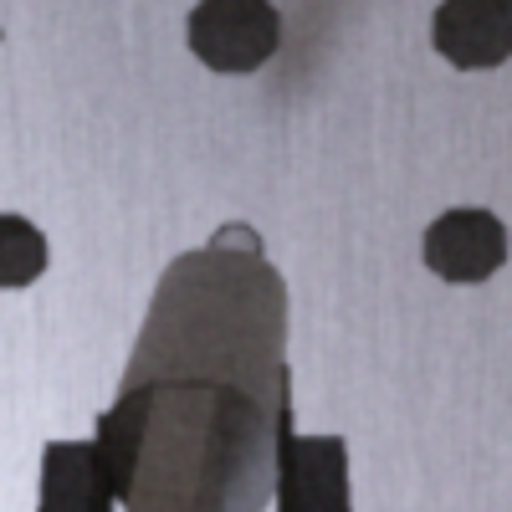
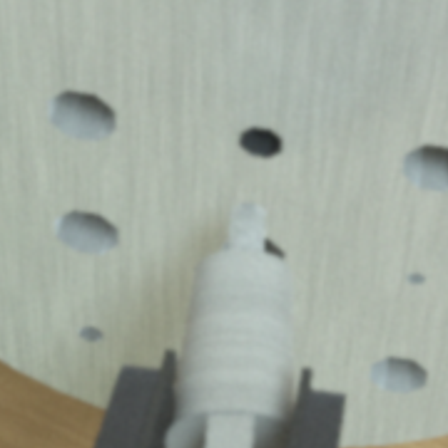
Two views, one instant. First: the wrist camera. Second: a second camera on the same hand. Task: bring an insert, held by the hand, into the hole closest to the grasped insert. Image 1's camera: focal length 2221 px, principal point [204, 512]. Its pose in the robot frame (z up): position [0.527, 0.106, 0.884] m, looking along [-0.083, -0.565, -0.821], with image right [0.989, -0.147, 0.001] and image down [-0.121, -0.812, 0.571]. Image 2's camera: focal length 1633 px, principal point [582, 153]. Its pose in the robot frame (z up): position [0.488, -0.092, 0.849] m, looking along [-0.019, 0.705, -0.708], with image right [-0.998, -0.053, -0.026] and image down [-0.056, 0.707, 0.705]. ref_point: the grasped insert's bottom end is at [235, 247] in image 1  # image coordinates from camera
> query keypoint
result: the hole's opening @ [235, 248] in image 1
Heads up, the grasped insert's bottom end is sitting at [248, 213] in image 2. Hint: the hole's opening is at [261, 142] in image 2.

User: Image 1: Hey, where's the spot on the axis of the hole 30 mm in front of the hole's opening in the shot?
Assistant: [240, 464]

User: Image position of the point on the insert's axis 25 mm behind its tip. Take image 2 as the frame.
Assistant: [233, 420]

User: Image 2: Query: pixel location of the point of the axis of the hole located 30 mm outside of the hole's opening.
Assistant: [204, 380]

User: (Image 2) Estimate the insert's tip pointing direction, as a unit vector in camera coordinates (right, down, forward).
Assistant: [-0.09, -0.72, 0.69]

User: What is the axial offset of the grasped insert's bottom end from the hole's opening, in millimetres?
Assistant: 6.6 mm

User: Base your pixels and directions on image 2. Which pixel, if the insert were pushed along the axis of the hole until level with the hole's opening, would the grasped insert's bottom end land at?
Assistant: [259, 166]

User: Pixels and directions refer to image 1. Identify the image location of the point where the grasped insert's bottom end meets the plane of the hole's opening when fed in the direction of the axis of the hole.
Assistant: [234, 206]

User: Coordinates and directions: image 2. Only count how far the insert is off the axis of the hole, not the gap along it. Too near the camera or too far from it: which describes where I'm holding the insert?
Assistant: Too far from it.

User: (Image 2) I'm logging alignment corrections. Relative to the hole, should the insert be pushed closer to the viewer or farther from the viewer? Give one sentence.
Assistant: It should be pushed closer to the viewer.

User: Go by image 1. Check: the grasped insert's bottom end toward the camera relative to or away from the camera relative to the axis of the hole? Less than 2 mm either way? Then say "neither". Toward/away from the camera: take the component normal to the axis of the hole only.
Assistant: Toward
